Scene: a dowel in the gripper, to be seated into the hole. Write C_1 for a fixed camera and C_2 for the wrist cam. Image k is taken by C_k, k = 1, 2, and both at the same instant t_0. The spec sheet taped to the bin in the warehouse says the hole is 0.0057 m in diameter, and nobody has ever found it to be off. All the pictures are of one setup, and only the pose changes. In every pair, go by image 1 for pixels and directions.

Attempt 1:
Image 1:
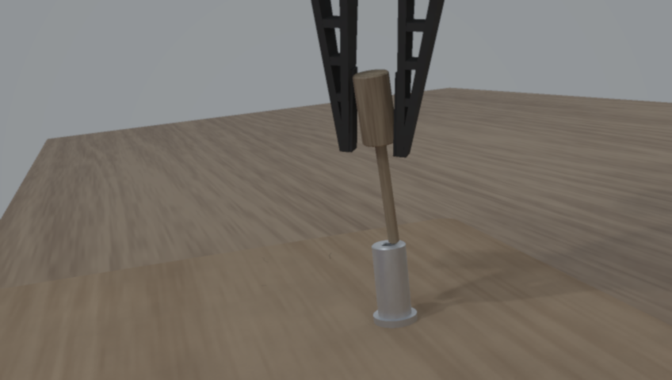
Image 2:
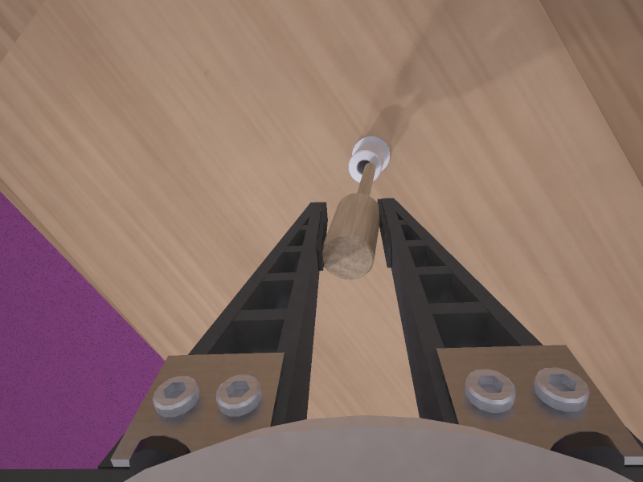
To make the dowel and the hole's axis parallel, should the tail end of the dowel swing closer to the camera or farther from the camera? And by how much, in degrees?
farther, 8°
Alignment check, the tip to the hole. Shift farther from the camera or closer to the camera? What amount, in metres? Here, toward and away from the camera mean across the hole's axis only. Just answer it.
farther, 0.001 m
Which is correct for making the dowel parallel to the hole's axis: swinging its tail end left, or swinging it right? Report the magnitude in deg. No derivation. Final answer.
right, 2°
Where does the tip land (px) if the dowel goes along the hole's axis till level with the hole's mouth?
(394, 244)

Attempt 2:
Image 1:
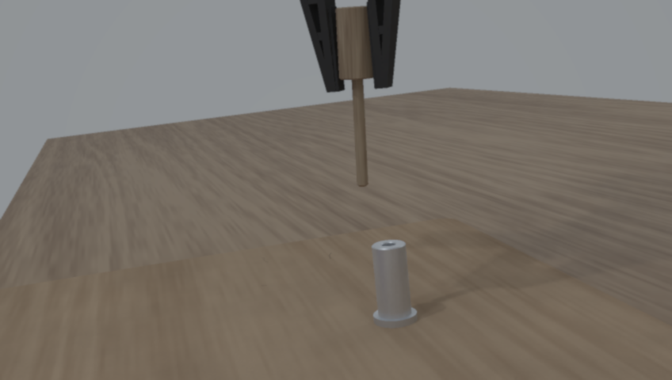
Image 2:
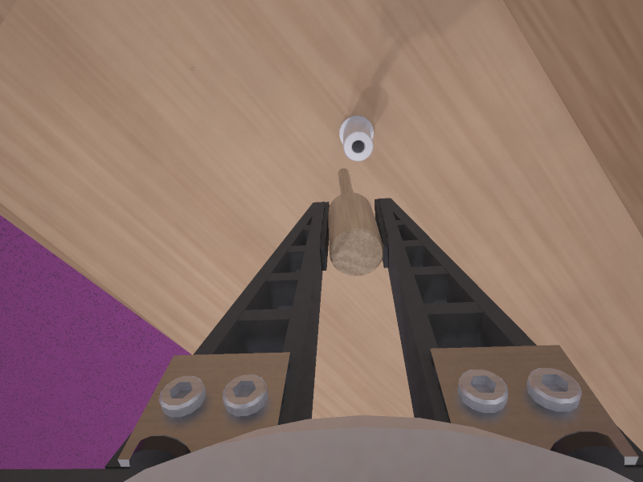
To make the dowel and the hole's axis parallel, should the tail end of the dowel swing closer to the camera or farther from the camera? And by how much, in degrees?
farther, 1°
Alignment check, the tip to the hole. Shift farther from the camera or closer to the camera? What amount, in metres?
farther, 0.001 m
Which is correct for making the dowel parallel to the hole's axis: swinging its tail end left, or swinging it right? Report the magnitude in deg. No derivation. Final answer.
left, 3°
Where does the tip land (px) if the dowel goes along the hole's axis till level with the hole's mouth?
(368, 246)

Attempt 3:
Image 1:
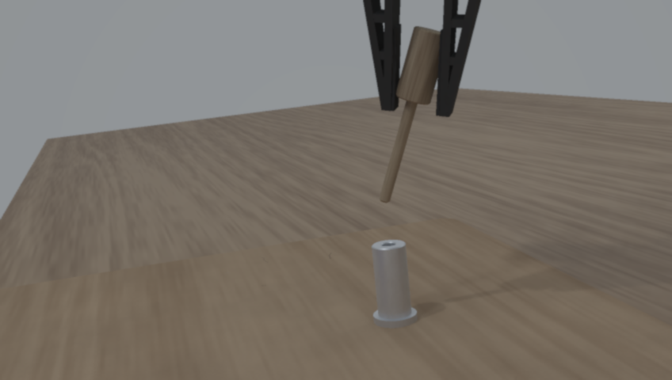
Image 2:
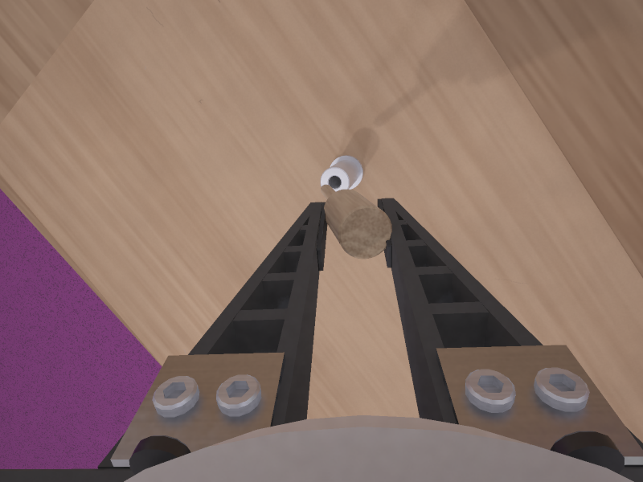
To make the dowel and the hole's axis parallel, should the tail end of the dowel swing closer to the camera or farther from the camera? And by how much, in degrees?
farther, 6°
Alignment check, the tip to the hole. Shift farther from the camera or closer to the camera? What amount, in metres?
0.000 m
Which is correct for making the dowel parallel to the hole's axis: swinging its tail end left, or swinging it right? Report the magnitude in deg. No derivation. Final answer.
left, 20°
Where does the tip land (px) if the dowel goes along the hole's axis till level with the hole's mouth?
(388, 244)
